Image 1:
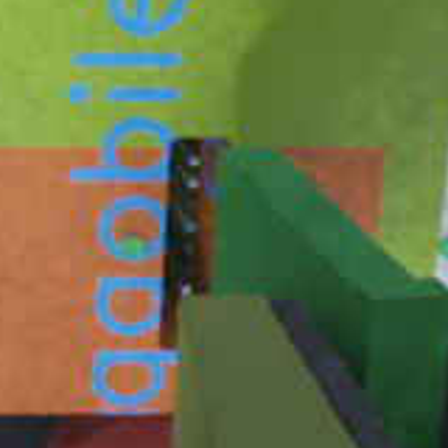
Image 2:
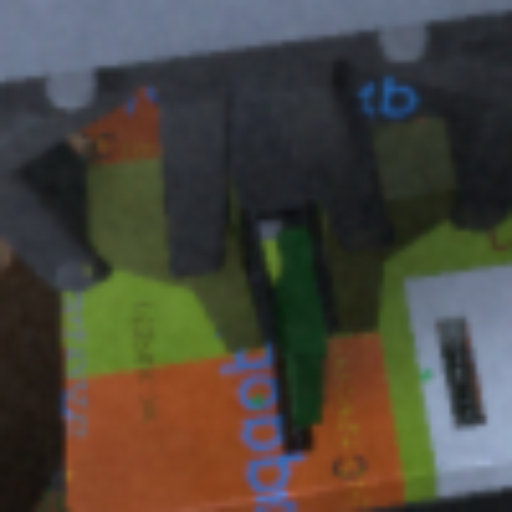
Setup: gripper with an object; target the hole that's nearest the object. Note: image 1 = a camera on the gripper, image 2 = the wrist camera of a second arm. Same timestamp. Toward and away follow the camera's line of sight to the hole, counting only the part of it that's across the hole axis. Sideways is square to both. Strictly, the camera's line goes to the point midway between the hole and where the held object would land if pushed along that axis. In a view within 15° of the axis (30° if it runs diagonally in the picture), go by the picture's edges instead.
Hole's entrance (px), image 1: [194, 246]
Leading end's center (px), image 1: [238, 256]
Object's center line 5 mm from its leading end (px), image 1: [263, 288]
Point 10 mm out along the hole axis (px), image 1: [227, 312]
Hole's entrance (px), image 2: [292, 396]
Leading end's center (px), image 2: [302, 372]
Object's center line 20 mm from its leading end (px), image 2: [301, 305]
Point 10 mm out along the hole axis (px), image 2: [284, 368]
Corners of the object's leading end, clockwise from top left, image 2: [281, 321], [309, 318], [323, 425], [294, 428]
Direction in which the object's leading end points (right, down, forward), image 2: [-0.08, 0.49, 0.87]
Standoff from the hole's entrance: 4.6 mm
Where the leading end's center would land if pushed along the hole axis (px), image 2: [305, 385]
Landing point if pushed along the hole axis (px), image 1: [222, 228]
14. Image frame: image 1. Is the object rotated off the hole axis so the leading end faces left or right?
Left
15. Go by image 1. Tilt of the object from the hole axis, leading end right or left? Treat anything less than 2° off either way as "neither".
Left
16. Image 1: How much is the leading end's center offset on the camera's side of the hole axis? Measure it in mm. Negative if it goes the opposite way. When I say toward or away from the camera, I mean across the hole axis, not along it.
0.4
